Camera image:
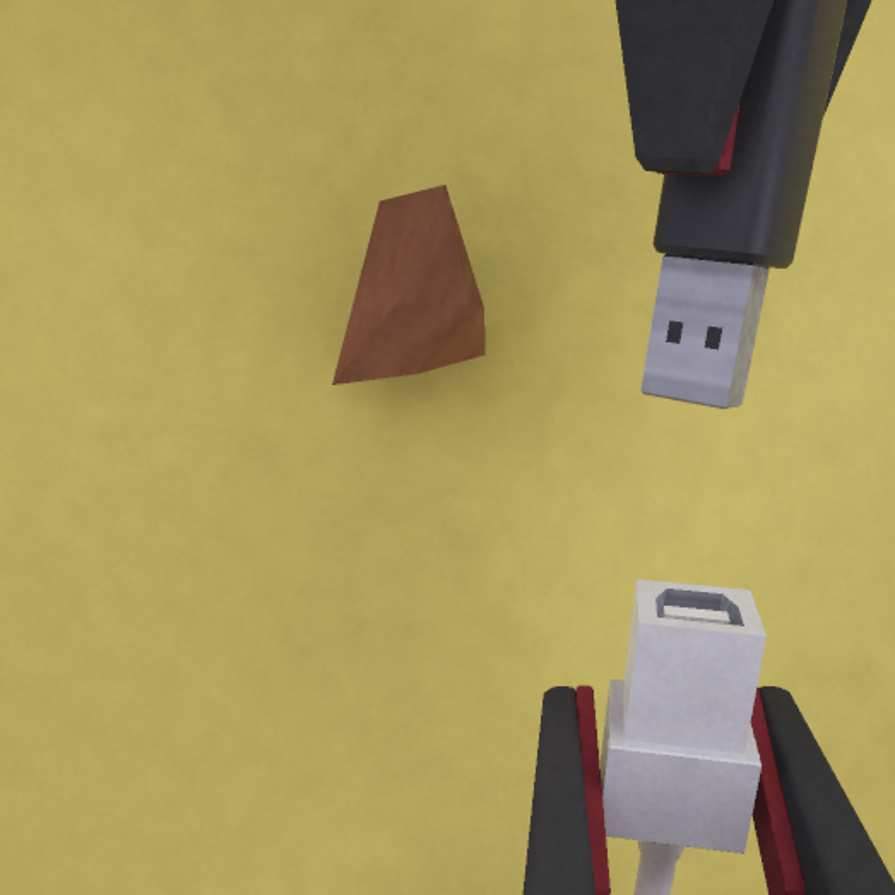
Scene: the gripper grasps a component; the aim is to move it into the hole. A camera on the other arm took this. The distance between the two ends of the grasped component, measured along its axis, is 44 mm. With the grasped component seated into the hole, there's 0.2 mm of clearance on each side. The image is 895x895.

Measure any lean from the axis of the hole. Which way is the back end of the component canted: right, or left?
It's canted right.
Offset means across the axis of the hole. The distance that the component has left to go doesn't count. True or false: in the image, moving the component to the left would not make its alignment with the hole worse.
False
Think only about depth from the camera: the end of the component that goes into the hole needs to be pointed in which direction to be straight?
Away from the camera
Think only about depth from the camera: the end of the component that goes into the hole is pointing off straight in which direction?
Toward the camera
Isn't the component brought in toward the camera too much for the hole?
Yes
